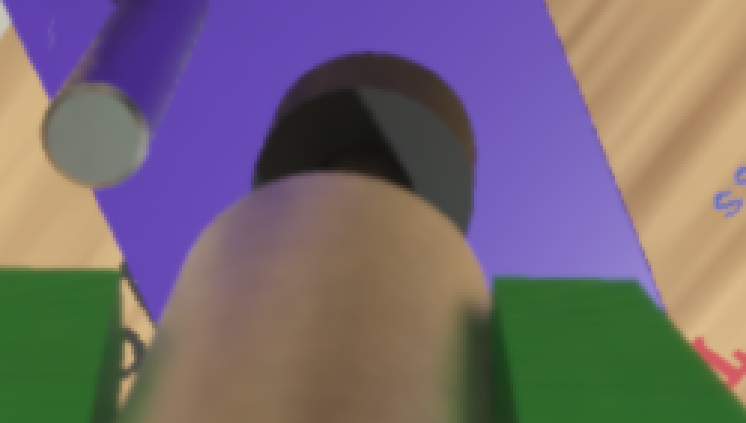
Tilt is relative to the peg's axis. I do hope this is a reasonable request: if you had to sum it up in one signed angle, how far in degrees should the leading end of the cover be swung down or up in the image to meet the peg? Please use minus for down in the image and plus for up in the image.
-2°

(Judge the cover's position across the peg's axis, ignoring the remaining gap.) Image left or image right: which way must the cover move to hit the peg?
Image left

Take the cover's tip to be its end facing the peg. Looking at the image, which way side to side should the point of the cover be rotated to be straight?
Left

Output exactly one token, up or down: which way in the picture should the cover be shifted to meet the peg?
down
